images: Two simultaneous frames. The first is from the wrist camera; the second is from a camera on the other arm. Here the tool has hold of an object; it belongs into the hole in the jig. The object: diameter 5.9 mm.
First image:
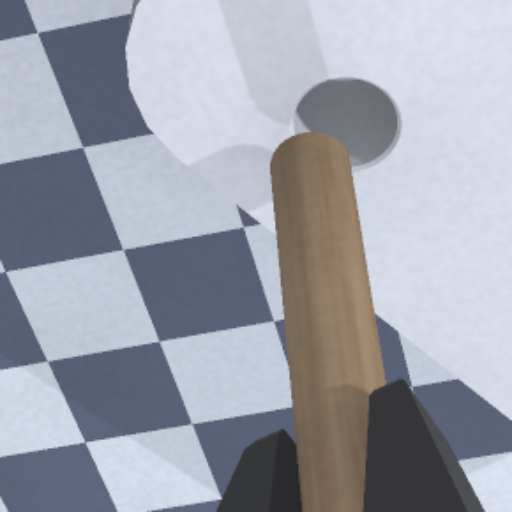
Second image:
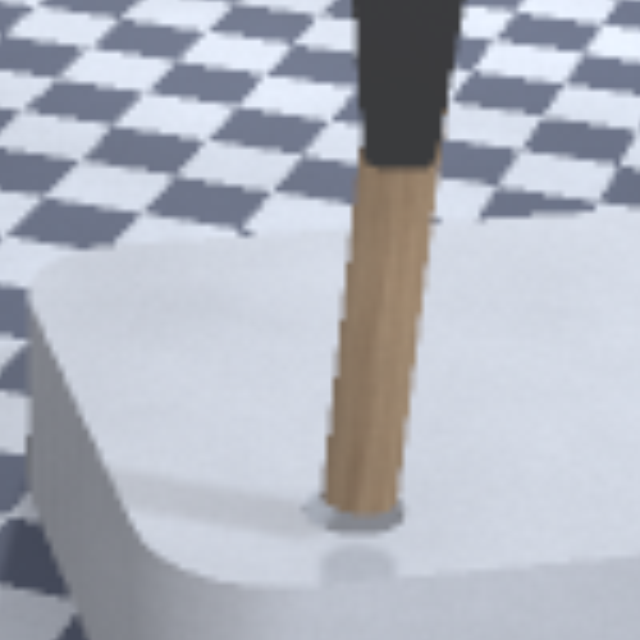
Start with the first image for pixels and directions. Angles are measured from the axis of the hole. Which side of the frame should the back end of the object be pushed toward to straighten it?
Left
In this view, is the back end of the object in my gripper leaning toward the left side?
No
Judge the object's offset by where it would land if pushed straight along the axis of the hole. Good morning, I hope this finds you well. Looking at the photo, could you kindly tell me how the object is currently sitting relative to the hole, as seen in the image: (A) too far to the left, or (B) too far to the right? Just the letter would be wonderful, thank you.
A
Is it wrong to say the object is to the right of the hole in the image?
Yes
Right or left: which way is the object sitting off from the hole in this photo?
left
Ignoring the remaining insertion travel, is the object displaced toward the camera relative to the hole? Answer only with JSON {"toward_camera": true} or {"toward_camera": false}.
{"toward_camera": false}
